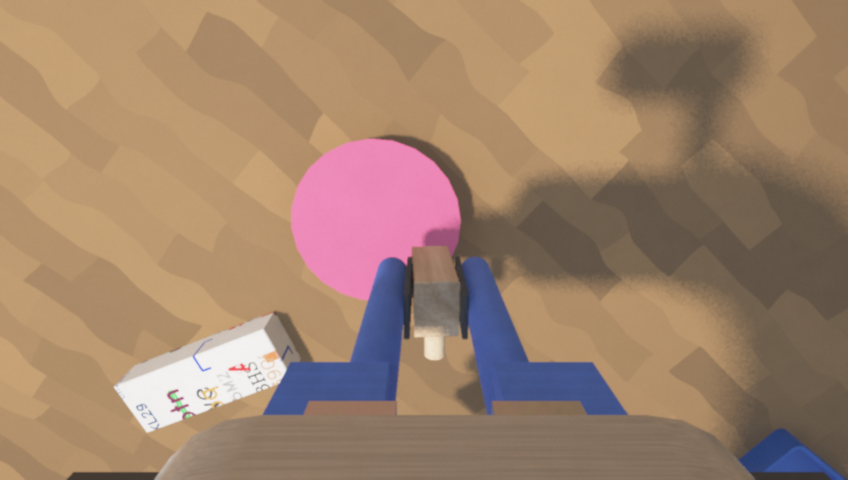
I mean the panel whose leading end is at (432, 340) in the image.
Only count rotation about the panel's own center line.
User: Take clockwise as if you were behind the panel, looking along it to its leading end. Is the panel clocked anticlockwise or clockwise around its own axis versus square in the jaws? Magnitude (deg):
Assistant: 2° anticlockwise
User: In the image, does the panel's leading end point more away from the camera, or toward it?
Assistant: away
